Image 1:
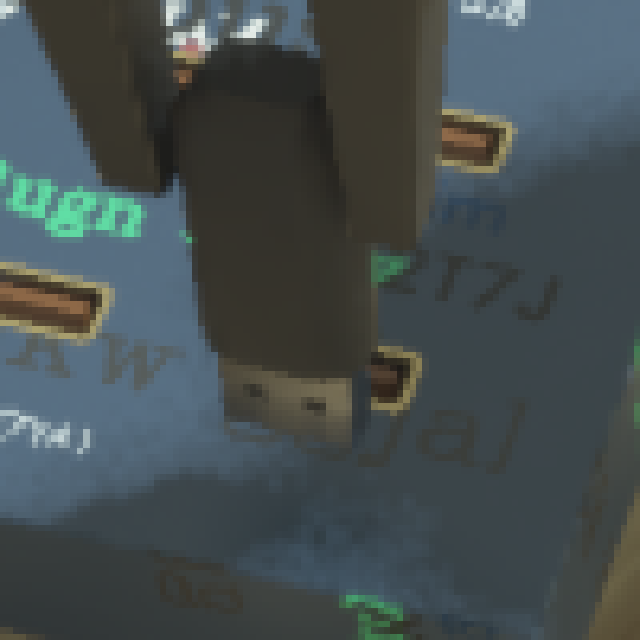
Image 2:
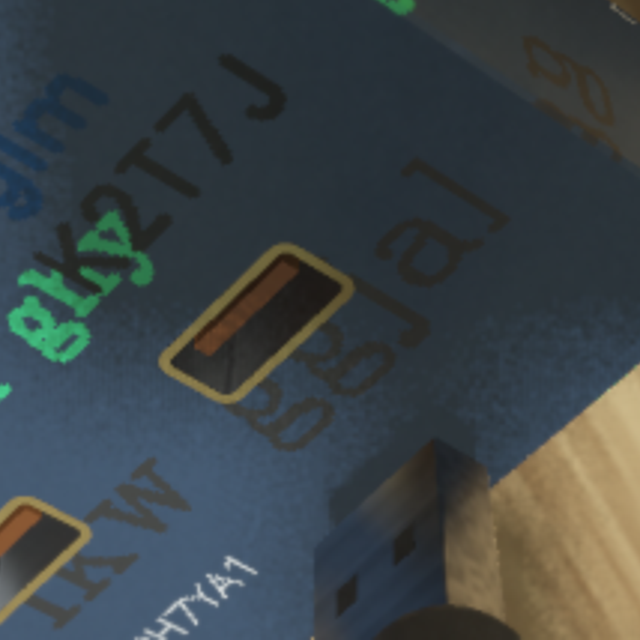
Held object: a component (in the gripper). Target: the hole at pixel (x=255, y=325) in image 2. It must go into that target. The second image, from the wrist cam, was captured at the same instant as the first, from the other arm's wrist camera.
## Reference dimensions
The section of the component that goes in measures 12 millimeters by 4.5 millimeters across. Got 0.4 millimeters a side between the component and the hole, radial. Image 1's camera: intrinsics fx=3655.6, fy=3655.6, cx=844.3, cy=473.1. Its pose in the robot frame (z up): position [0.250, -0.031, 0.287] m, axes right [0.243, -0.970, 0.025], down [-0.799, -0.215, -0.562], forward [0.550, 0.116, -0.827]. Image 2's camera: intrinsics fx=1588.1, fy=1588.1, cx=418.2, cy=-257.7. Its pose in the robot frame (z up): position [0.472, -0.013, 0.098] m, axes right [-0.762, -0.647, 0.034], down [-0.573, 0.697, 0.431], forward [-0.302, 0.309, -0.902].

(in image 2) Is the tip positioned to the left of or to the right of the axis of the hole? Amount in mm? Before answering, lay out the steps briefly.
Tip at (399, 505), hole at (255, 325)
Gap along the axis ≈ 8.7 mm
Pushed straight in, it lands at (396, 394)
Its miss has a component of 142.8 px to the right
Scale that way ≈ 14.98 px/mm
Offset = 142.8 / 14.98 = 9.5 mm
Answer: right, 9.5 mm
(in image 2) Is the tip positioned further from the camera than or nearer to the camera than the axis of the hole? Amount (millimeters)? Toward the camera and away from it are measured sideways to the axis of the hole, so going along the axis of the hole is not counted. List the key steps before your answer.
Image 2: tip at (399, 505), hole at (255, 325)
Image 1: tip at (298, 415), hole at (339, 368)
Let g be the gap along the axis, d the offset away from image 2's camera, and s the offset to the right in image 2
s ≈ 9.5 mm
In image 2 it looks 10.2 mm out along the axis: 0.72 g + 0.7 d - 0.04 s = 10.2
In image 1 it looks -4.1 mm across the axis (right is positive): -0.98 d + 0.22 s = -4.1
Solving: g = 8.6 mm, d = 6.3 mm
Answer: further, 6.3 mm
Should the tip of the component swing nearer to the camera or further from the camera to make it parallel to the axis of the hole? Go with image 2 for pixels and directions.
nearer
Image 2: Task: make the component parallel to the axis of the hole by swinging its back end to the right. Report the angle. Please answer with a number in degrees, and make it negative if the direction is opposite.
-1
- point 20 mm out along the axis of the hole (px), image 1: (318, 230)
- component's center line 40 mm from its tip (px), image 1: (267, 119)
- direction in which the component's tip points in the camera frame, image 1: [-0.06, 0.55, 0.83]
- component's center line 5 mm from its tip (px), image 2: (403, 575)
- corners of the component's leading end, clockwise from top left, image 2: (312, 545), (434, 433), (489, 465), (366, 575)
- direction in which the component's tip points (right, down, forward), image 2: [-0.06, -0.40, 0.91]
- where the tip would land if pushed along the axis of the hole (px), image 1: (308, 472)
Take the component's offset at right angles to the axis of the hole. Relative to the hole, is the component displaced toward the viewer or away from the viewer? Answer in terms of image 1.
Toward the viewer
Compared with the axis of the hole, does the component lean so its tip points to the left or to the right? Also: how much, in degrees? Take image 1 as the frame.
left, 2 deg
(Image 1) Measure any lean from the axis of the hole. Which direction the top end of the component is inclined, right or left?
It is inclined to the right.
